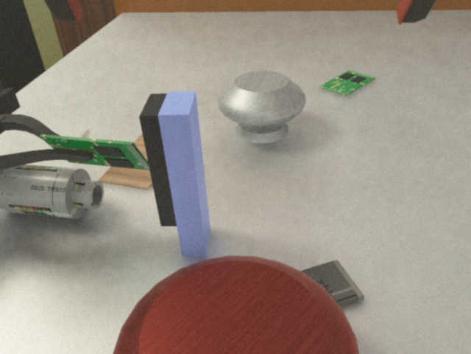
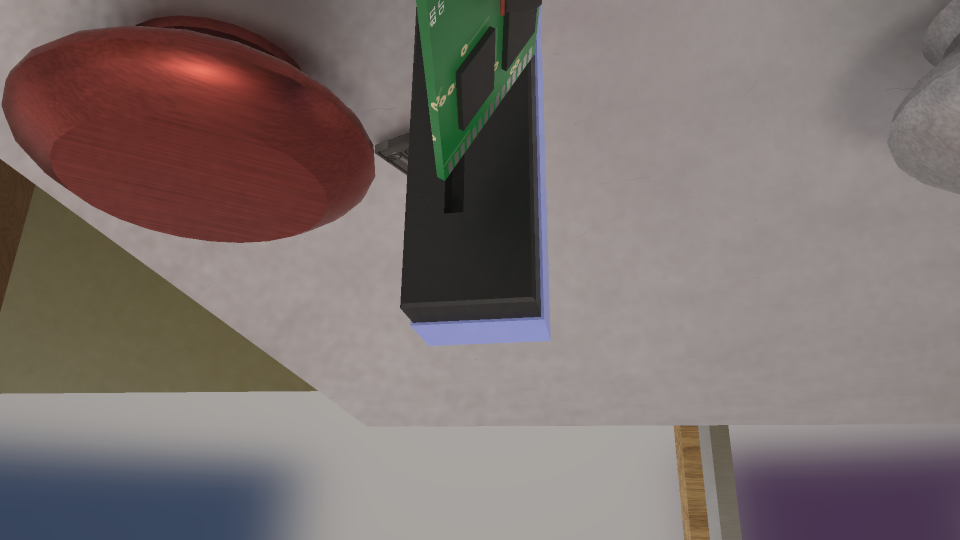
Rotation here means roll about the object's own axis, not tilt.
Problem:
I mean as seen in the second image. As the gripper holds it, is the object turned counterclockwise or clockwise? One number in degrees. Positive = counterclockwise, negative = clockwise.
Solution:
-31
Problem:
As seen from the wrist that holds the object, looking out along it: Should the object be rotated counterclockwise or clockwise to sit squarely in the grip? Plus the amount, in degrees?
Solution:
counterclockwise, 31°
